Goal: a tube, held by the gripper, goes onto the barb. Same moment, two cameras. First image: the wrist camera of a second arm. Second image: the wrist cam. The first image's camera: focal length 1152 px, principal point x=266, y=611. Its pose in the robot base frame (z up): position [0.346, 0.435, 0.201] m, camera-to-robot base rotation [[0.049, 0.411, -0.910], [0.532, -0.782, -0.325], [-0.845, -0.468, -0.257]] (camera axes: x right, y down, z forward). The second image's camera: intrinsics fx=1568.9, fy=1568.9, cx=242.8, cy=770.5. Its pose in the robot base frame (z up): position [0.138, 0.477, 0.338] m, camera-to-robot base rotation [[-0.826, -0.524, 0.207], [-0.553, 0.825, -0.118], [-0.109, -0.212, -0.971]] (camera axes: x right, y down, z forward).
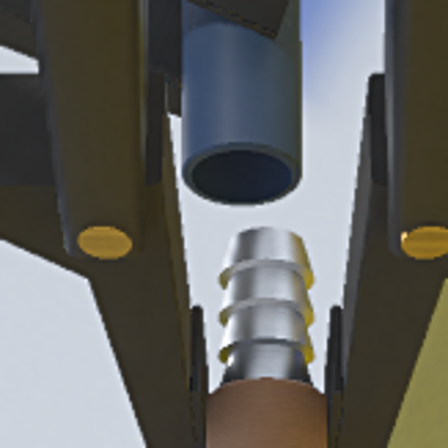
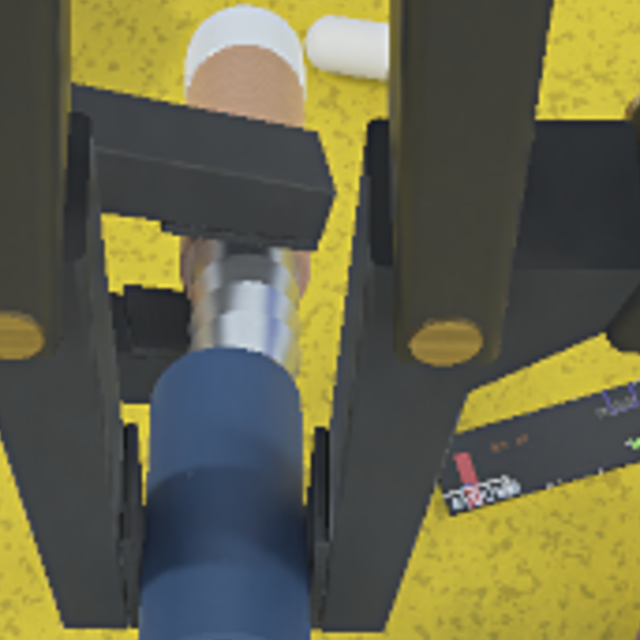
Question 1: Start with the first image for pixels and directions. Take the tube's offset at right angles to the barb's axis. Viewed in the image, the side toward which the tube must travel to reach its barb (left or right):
Right
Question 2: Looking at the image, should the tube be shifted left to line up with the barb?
No
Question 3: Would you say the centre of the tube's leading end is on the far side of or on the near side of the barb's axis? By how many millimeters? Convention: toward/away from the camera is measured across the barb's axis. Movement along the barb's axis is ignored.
near side, 2.7 mm
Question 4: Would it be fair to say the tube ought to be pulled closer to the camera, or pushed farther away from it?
pushed
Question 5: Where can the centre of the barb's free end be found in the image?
x=266, y=245
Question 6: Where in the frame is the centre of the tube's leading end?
x=241, y=177
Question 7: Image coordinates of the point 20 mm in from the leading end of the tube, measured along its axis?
x=242, y=33
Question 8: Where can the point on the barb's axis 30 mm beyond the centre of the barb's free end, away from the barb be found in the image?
x=266, y=31
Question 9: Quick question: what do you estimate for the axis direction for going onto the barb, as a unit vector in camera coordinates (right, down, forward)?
[0.00, 0.99, -0.15]
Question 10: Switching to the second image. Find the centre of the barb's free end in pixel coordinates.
x=245, y=387
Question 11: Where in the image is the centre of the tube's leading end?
x=226, y=406
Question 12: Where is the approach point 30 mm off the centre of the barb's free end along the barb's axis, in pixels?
x=245, y=592
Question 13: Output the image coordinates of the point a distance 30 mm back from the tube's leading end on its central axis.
x=224, y=625
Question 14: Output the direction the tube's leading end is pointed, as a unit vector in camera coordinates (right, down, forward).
[0.00, -0.79, 0.61]
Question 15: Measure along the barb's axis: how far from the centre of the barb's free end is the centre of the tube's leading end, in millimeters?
7.7 mm
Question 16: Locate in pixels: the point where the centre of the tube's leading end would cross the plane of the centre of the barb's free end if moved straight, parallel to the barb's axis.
x=226, y=358
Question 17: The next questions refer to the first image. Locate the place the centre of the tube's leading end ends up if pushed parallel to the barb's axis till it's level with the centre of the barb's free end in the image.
x=241, y=234
